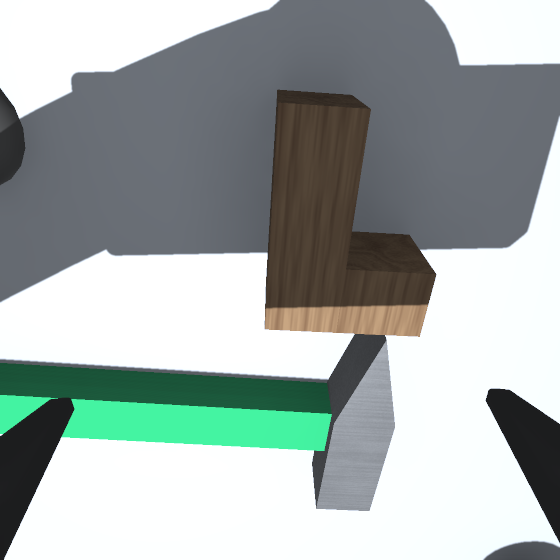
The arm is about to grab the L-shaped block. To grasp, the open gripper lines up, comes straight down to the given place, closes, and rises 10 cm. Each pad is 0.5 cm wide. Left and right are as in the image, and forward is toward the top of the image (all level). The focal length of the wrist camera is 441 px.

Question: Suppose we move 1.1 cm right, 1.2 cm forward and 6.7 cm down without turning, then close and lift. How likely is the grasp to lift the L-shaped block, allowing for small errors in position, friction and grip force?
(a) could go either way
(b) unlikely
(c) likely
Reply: c

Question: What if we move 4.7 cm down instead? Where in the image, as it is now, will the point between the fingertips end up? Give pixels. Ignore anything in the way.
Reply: (278, 298)

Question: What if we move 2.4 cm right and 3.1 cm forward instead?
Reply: (398, 288)

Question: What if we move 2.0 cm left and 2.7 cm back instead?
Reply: (206, 474)

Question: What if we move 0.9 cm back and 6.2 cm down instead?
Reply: (277, 296)
